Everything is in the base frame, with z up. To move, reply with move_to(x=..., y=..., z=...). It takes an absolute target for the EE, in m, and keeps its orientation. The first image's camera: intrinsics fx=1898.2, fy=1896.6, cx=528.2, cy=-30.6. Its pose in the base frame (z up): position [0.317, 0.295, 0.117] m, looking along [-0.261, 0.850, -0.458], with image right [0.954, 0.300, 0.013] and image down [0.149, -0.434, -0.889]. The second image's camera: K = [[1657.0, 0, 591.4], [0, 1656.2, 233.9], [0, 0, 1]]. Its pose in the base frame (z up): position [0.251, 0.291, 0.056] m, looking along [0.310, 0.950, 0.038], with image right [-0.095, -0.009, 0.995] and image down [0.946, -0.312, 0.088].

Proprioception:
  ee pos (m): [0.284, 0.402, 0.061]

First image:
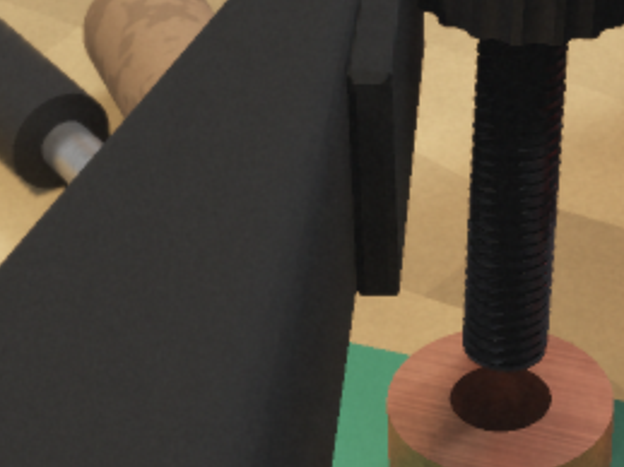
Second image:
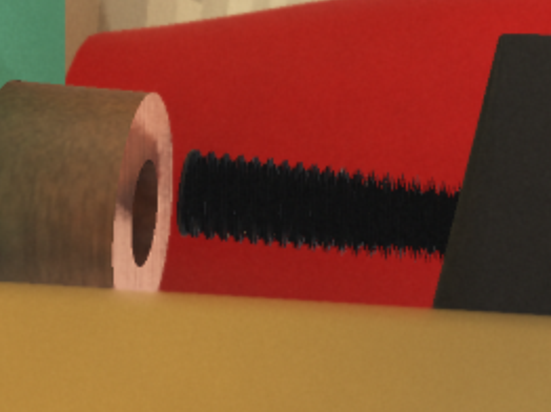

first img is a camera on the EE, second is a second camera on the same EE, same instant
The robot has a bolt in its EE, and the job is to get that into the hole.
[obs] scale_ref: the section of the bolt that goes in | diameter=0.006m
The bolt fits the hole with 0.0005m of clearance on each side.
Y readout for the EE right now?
0.402
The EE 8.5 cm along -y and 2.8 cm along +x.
move_to(x=0.312, y=0.317, z=0.061)
